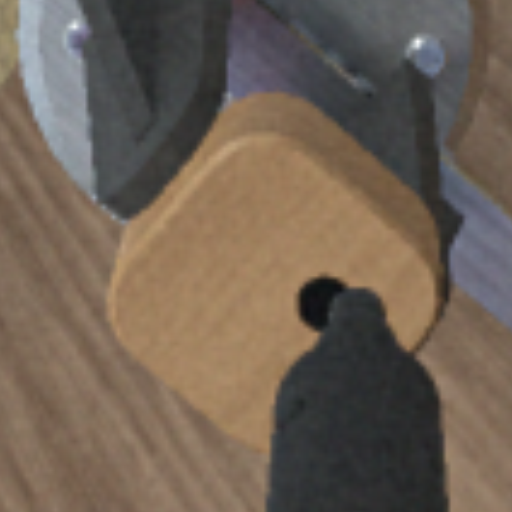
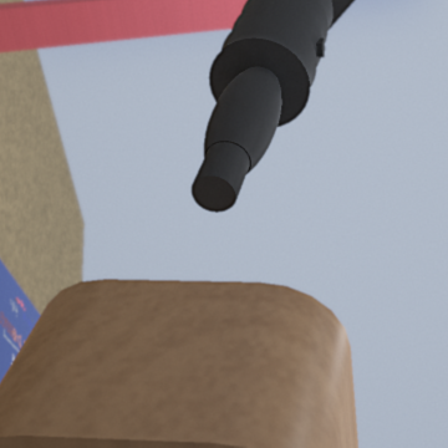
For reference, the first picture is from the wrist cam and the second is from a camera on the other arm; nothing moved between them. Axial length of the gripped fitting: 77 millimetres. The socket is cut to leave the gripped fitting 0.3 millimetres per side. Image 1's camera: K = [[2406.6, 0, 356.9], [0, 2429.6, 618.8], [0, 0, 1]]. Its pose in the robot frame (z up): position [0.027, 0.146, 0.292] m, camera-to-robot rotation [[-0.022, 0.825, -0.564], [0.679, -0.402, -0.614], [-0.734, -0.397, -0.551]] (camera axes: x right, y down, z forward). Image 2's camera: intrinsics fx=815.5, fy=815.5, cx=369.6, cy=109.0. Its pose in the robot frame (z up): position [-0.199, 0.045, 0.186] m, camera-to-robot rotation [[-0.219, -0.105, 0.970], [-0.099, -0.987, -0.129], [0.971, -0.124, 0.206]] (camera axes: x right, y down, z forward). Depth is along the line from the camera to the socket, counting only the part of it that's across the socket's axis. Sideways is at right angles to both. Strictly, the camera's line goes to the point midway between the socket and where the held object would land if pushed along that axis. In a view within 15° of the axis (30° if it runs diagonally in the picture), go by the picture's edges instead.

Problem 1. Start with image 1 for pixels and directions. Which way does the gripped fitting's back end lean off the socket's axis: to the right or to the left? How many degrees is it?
0 degrees
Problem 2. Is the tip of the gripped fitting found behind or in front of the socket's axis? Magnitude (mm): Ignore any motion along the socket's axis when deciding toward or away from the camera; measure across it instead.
5 mm in front
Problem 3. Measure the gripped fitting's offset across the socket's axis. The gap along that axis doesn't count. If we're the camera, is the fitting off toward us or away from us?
toward us
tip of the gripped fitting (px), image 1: [357, 312]
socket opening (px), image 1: [325, 304]
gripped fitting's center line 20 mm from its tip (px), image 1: [357, 396]
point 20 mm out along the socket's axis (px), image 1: [322, 380]
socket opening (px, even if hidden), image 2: [162, 363]
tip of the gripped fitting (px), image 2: [213, 194]
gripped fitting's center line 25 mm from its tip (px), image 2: [260, 81]
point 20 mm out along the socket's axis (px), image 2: [216, 224]
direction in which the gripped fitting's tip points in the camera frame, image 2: [-0.08, 0.50, -0.86]
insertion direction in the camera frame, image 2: [-0.08, 0.50, -0.86]
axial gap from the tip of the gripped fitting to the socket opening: 17 mm
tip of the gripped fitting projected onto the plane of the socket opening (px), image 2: [163, 313]
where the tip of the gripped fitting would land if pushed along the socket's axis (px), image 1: [357, 250]
